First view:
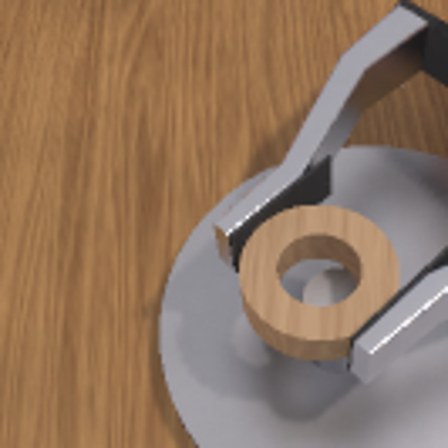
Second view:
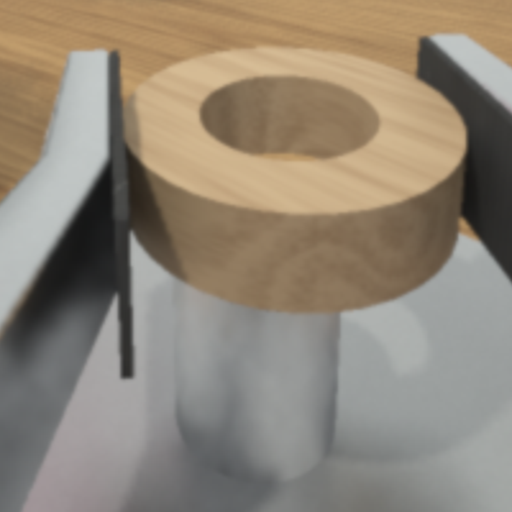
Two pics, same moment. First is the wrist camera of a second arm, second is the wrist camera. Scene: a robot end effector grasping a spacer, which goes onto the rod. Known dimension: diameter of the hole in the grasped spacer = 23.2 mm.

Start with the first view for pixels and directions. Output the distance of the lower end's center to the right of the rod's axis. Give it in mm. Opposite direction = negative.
-6.5
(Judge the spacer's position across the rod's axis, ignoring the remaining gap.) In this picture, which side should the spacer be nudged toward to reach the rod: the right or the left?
It should be nudged toward the right.
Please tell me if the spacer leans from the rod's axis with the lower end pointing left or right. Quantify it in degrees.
Left, 1.1 degrees
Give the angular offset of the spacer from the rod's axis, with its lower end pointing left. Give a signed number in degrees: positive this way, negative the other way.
1.1
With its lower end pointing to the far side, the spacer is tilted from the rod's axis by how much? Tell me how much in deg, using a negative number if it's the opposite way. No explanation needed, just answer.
-0.1
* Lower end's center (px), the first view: (318, 292)
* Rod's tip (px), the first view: (340, 299)
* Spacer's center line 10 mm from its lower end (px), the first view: (319, 274)
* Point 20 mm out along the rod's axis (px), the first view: (343, 262)
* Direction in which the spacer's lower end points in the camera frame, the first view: [0.03, 0.38, 0.92]
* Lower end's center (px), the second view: (286, 198)
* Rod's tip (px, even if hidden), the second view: (256, 243)
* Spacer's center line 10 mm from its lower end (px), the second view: (287, 132)
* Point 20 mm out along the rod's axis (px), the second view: (258, 103)
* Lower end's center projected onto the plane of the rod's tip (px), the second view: (285, 221)
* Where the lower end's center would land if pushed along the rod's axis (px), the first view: (318, 298)
